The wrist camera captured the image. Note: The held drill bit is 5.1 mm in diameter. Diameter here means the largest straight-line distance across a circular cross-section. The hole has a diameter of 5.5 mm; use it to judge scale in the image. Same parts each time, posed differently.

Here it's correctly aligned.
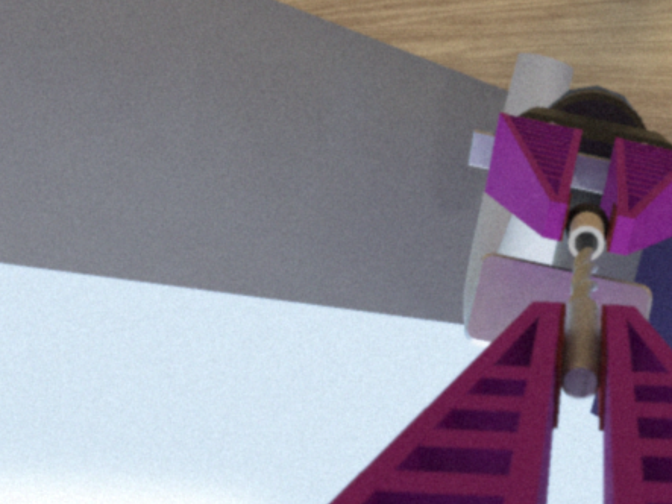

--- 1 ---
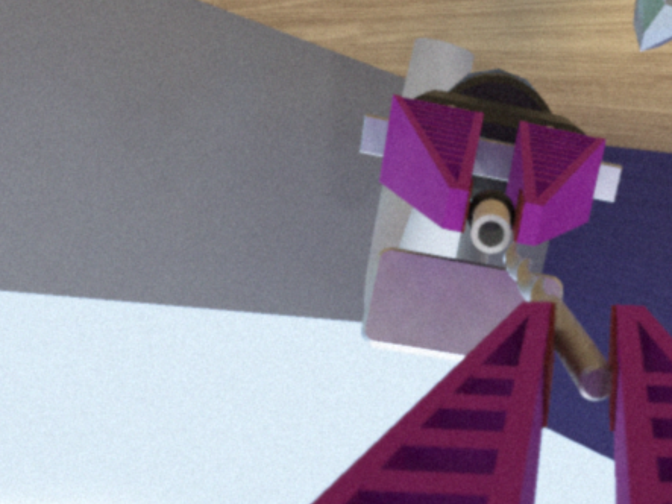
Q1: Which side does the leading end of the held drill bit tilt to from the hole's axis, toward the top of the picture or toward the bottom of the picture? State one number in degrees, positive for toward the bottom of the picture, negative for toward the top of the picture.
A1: -1
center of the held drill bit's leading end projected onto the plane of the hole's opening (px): (511, 252)

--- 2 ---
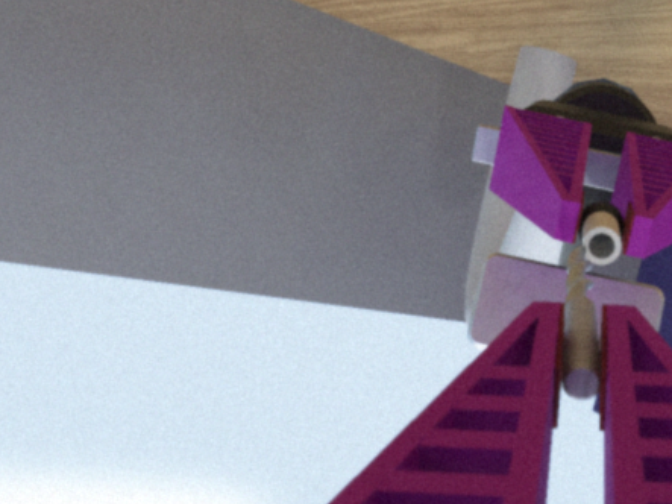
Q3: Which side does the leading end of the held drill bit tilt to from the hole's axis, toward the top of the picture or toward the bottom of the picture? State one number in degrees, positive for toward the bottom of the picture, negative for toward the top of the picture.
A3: 0
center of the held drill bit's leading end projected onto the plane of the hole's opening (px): (579, 255)

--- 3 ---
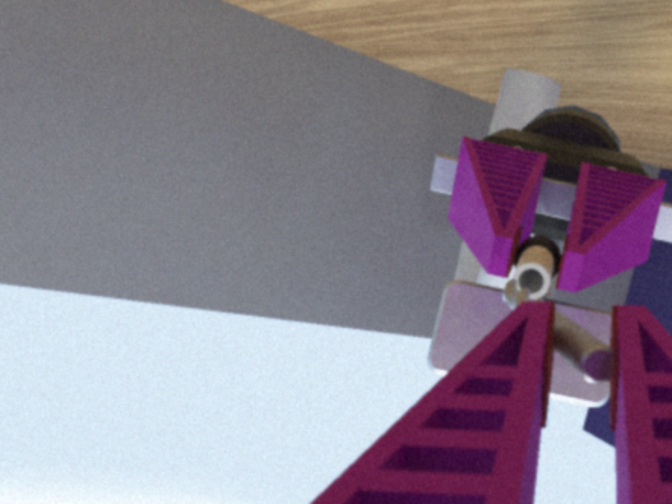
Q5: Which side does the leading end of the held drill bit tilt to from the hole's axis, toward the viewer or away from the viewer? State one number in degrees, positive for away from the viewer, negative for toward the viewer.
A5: 12
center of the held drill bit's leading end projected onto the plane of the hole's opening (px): (512, 283)

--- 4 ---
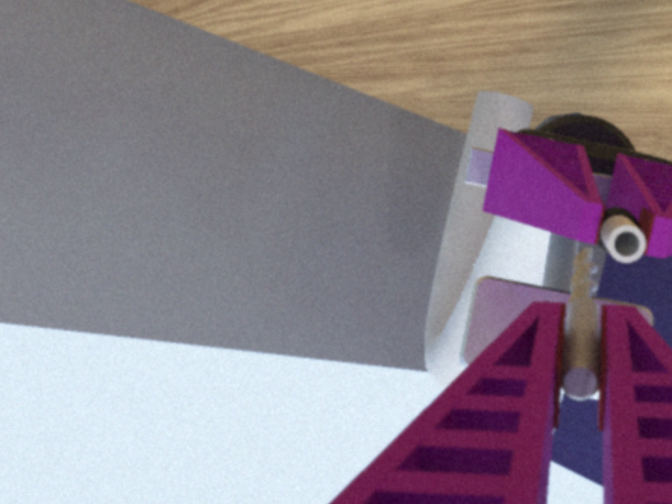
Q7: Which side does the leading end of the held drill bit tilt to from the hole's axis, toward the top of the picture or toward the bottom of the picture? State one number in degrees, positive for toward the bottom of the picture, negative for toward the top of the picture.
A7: -4
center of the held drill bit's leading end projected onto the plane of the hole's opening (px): (584, 254)
